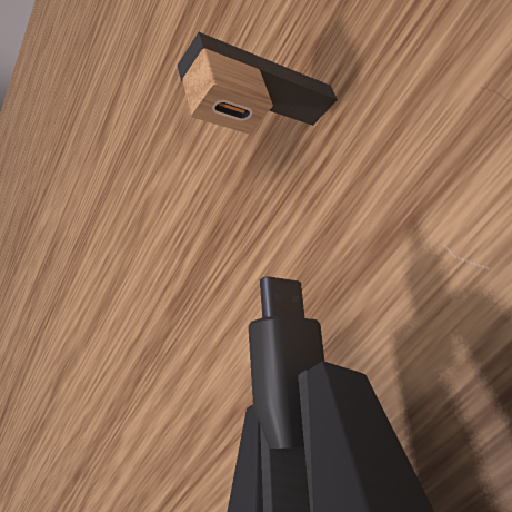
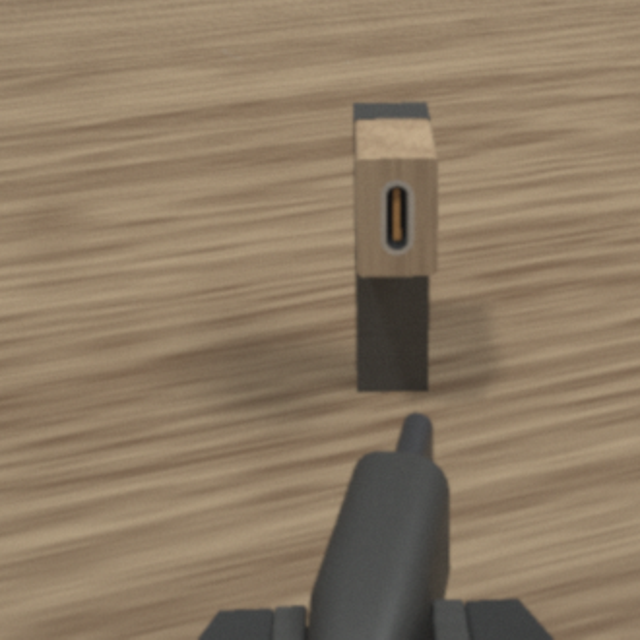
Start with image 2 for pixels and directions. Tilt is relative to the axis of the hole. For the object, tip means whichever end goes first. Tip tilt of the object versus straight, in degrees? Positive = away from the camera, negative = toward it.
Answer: +3°
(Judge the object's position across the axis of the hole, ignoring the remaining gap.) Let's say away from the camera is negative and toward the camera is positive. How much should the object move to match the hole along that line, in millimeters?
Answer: -1 mm
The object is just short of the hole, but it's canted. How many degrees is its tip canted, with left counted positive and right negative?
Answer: -14°
